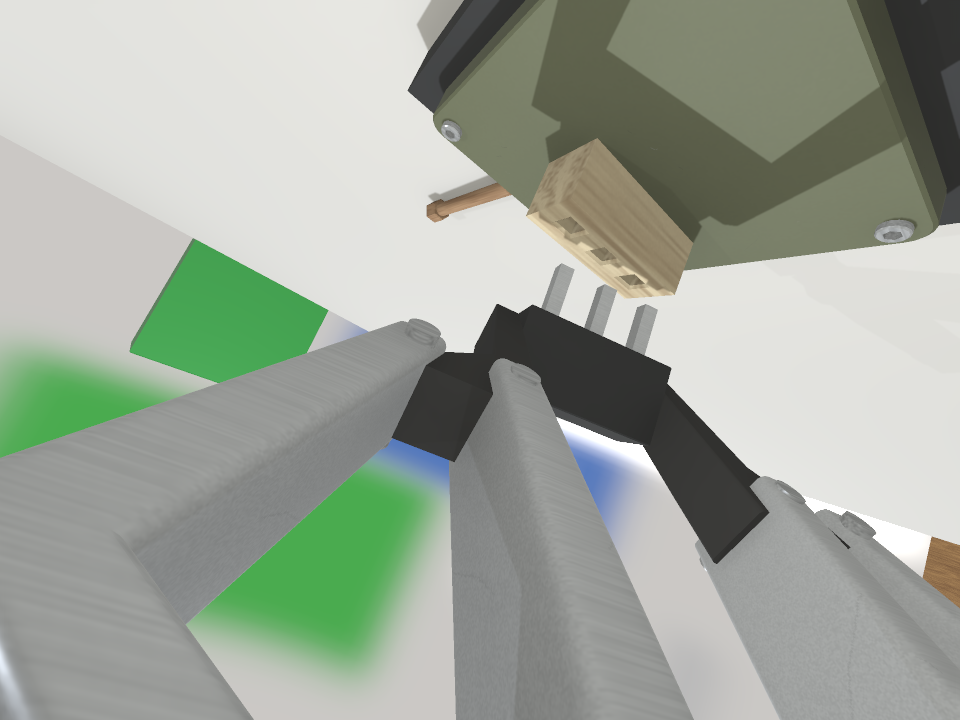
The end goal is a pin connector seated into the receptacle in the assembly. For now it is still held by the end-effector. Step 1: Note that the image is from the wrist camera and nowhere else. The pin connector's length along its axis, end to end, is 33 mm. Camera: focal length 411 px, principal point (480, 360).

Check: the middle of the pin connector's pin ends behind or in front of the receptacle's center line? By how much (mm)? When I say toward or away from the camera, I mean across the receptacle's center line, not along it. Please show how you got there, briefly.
Leading end at (607, 289), receptacle at (602, 256)
Gap along the axis ≈ 5.8 mm
Pushed straight in, it lands at (615, 268)
Its miss has a component of 7.4 px away from the viewer
Scale that way ≈ 1.99 px/mm
Offset = 7.4 / 1.99 = 3.7 mm
Answer: Behind, 3.7 mm
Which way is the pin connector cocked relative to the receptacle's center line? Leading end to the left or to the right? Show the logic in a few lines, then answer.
Leading end at (607, 289)
30 mm back along its center line: (570, 402)
If it were straight, that would be at (563, 400)
The difference has a component of 7.1 px to the right
At about 4.37 px/mm, that's 7.1 / 4.37 = 1.6 mm
Its back end leans asin(1.6 / 30) = 3° that way, so its leading end points to the left
Answer: Left
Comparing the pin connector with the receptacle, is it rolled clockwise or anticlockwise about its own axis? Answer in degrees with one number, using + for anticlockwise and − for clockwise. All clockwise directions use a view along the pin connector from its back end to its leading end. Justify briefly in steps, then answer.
Across its leading end, its midline runs from (558, 265) to (653, 311)
Matched to the receptacle, that would run from (569, 260) to (639, 313)
So it's rolled about 19° anticlockwise
Answer: +19
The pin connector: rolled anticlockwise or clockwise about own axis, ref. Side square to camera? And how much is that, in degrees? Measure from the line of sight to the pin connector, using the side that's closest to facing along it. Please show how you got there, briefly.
Across its leading end, its midline runs from (558, 265) to (653, 311)
Square to the camera, that would run from (553, 275) to (664, 303)
So it's rolled about 25° clockwise
Answer: Clockwise, 25 degrees
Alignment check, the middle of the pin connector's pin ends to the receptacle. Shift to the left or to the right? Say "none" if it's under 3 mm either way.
Left
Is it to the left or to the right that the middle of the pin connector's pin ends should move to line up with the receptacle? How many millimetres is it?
Left, 3.9 mm
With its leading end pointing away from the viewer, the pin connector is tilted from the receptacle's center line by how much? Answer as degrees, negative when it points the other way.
+1
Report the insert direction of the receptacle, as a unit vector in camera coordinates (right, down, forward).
[0.39, -0.90, 0.16]
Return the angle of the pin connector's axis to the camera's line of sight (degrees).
65 degrees
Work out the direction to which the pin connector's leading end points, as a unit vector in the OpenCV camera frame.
[0.35, -0.92, 0.19]
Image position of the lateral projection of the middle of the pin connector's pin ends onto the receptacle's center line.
(594, 277)
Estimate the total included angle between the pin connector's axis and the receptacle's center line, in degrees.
3 degrees
